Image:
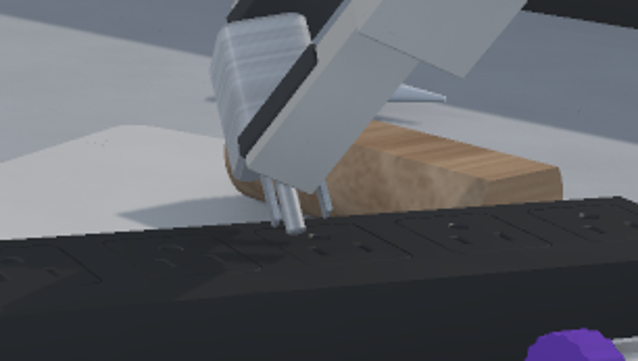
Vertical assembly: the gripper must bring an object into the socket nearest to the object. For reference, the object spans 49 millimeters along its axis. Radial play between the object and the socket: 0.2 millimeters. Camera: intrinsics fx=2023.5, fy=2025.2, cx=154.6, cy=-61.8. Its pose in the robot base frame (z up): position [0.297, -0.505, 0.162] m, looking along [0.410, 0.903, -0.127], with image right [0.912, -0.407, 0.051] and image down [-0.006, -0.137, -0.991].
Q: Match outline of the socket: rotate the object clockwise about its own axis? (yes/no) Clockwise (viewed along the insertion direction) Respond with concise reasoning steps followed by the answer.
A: Across its bottom, its midline runs from [271, 230] to [328, 220]
Matched to the socket, that would run from [273, 227] to [325, 223]
So it's rolled about 18° clockwise
Final answer: no
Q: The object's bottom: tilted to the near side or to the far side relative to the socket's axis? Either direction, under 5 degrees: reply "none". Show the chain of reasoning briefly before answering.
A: If it were straight, the object would be seen about 75° from end-on
It's seen about 105° from end-on
Its tail end leans 105 - 75 = 30° to the far side, so its bottom points to the near side
Final answer: near side
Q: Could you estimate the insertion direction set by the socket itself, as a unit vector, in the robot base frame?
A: [0.00, 0.00, -1.00]
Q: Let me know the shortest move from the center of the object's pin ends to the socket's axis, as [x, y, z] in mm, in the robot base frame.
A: [10.2, 1.8, 0.0]
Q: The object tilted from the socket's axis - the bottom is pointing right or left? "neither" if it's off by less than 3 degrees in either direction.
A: right
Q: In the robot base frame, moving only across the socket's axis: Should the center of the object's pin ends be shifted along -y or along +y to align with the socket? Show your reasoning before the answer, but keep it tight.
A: Move right ≈ 8.0 mm, along [0.87, -0.49, 0.00]
Move to the far side ≈ 6.6 mm, along [0.49, 0.87, 0.00]
y: 8.0 × -0.49 + 6.6 × 0.87 = 1.8 mm
Final answer: +y
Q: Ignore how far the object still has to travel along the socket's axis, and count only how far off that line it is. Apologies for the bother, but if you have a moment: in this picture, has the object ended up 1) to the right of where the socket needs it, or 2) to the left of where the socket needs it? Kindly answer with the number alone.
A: 2
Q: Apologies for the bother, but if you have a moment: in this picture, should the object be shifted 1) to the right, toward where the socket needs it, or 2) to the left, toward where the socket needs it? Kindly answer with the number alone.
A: 1
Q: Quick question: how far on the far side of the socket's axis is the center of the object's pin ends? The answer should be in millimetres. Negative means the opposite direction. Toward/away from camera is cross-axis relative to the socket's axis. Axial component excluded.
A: -6.6
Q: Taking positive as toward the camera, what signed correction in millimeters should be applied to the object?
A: -6.6 mm
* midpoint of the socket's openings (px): [331, 243]
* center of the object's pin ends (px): [299, 225]
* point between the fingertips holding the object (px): [267, 98]
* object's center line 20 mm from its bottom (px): [281, 148]
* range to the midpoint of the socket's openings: 50.3 cm
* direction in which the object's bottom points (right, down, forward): [0.20, 0.89, -0.41]
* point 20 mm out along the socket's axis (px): [336, 163]
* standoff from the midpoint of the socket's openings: 5.7 mm
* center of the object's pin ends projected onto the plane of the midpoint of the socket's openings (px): [298, 248]
